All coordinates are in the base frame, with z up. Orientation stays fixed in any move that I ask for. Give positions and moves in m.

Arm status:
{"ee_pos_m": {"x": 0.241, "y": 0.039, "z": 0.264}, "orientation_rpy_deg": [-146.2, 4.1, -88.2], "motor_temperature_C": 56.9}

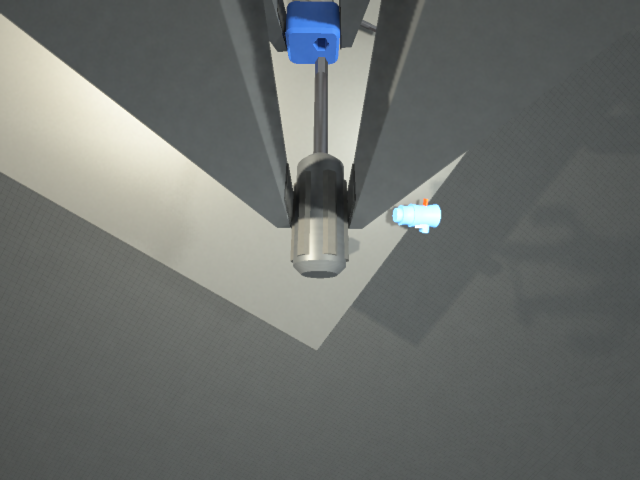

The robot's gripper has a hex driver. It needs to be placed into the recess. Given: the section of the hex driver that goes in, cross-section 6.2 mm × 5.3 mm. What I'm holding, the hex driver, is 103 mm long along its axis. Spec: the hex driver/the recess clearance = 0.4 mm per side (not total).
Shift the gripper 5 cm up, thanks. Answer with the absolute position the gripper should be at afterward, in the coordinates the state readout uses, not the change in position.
{"x": 0.241, "y": 0.039, "z": 0.314}
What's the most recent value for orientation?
[-146.2, 4.1, -88.2]
